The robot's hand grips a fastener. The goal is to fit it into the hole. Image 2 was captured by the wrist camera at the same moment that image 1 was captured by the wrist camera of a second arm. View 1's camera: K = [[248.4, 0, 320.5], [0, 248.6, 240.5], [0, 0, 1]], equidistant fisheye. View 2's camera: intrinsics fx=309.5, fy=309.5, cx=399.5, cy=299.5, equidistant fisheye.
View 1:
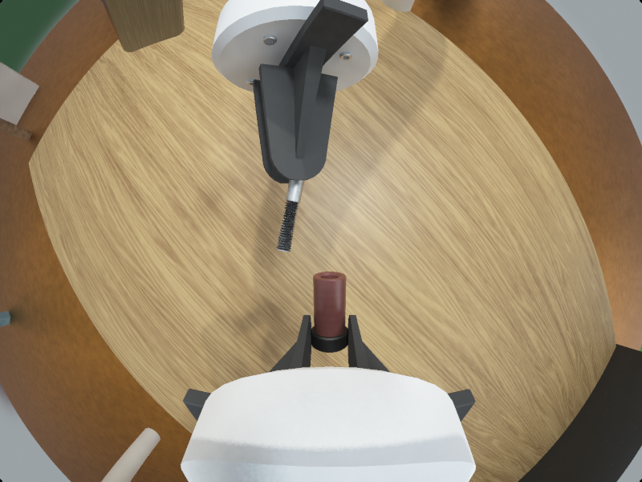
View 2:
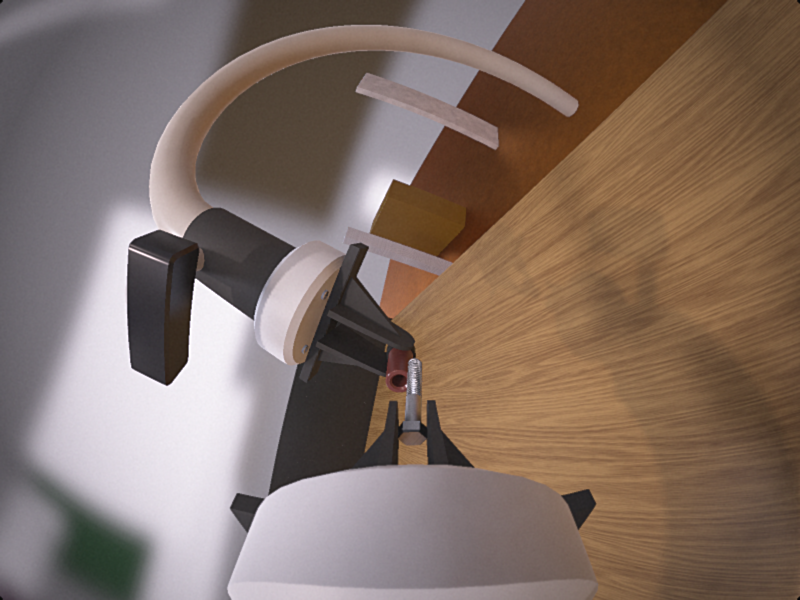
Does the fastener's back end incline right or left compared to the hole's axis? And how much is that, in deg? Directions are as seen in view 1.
right, 12°
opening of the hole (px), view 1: [329, 275]
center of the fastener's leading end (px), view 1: [283, 250]
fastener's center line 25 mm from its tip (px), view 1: [295, 186]
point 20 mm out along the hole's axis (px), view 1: [329, 224]
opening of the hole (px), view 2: [399, 382]
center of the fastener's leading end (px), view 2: [415, 363]
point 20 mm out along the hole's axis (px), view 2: [398, 409]
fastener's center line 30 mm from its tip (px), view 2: [412, 422]
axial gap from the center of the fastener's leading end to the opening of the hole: 10.2 mm
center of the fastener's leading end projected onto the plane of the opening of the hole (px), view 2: [415, 351]
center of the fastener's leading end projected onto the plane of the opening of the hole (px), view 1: [284, 275]
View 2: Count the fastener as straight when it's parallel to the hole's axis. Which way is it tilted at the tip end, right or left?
right
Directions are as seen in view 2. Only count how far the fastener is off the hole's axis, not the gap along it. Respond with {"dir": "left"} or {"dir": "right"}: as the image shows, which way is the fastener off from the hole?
{"dir": "right"}
